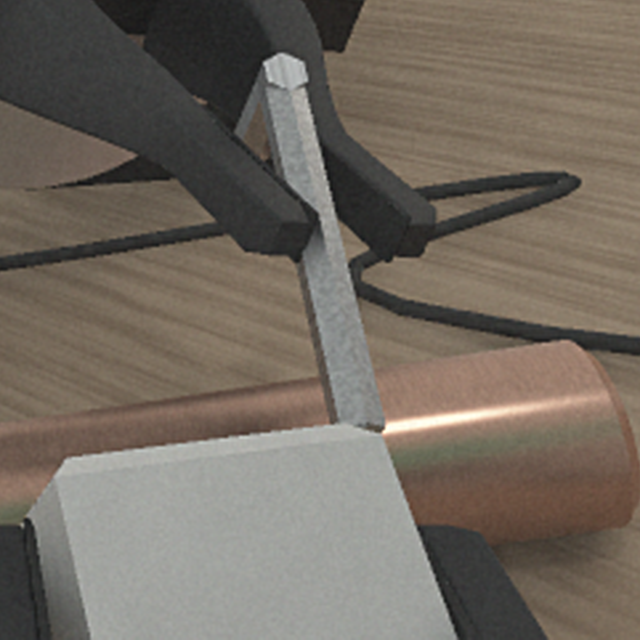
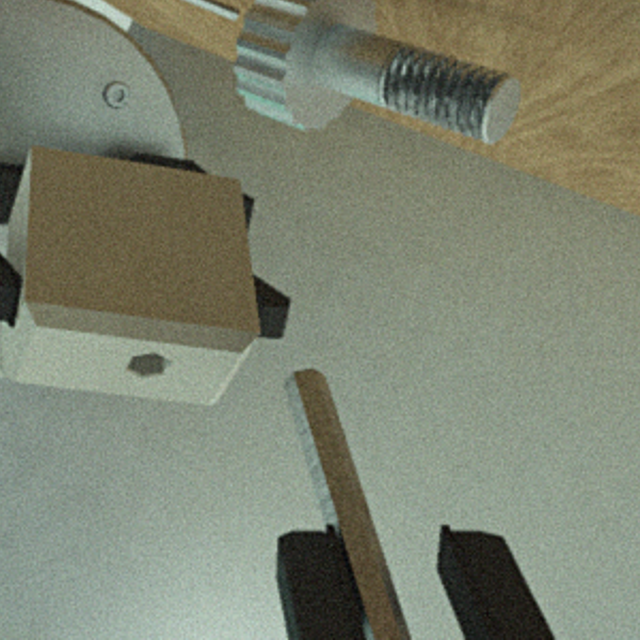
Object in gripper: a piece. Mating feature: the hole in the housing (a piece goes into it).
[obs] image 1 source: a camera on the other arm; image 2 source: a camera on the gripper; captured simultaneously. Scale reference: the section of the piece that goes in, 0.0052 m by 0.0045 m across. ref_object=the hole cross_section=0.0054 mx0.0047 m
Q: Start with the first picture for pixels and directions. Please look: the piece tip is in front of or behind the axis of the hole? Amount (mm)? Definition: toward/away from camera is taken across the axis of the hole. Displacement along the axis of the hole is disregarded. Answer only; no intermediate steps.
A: Behind, 12 mm

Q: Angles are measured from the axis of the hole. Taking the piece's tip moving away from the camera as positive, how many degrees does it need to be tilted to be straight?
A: 4°

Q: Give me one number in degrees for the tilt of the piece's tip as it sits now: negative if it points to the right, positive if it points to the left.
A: +7°

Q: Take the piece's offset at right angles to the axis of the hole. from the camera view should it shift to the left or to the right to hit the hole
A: to the left

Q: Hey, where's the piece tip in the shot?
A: [360, 435]

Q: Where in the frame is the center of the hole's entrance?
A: [208, 463]

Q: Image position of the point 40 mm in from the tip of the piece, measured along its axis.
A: [281, 88]

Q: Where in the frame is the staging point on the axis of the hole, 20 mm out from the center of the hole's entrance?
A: [148, 260]

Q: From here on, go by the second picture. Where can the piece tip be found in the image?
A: [303, 377]

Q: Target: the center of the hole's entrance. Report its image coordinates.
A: [148, 365]

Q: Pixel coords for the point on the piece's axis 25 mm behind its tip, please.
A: [368, 586]

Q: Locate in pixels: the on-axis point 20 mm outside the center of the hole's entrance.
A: [155, 524]

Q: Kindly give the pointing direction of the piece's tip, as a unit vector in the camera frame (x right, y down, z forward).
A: [-0.15, -0.73, 0.67]

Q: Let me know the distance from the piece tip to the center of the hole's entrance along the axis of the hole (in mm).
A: 2 mm

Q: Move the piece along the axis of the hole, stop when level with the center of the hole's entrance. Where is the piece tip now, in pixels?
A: [301, 362]

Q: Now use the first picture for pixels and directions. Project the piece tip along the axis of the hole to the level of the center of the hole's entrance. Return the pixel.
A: [368, 457]
